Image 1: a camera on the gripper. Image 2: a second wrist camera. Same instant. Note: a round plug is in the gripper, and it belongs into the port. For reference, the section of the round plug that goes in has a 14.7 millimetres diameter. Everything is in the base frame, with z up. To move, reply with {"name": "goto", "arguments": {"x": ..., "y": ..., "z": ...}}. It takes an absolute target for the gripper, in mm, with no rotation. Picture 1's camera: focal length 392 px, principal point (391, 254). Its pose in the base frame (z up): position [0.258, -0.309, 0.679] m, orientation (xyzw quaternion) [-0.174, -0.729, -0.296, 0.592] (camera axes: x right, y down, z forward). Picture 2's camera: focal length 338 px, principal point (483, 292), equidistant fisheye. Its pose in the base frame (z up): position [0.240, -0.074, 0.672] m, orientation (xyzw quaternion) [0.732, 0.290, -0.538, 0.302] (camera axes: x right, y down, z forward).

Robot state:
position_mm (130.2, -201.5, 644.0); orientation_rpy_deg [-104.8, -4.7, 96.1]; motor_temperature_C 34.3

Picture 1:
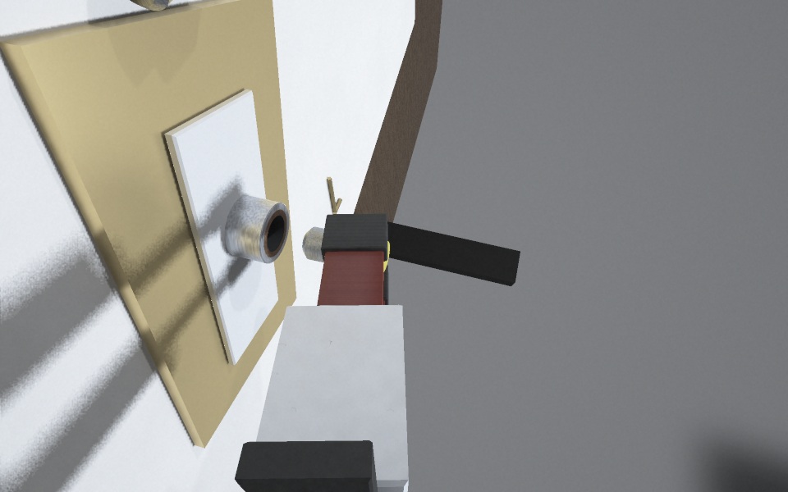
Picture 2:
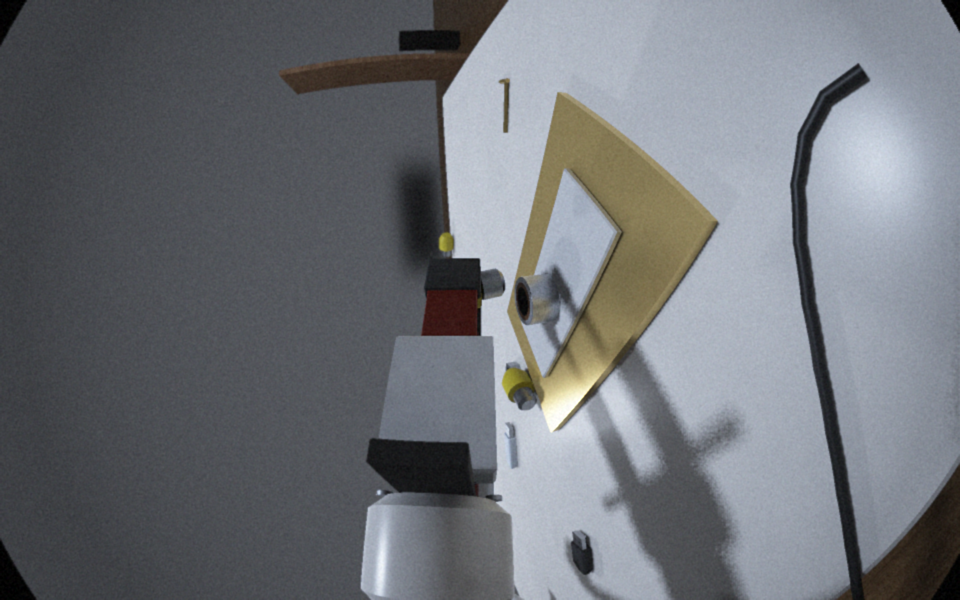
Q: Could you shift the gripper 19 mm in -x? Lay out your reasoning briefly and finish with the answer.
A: Now at (130.2, -201.5, 644.0)
Move by (-19.0, 0.0, 0.0)
x: 130.2 - 19.0 = 111.2
y: -201.5 + 0.0 = -201.5
z: 644.0 + 0.0 = 644.0
Answer: {"name": "goto", "arguments": {"x": 111.2, "y": -201.5, "z": 644.0}}

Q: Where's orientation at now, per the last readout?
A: [-104.8, -4.7, 96.1]
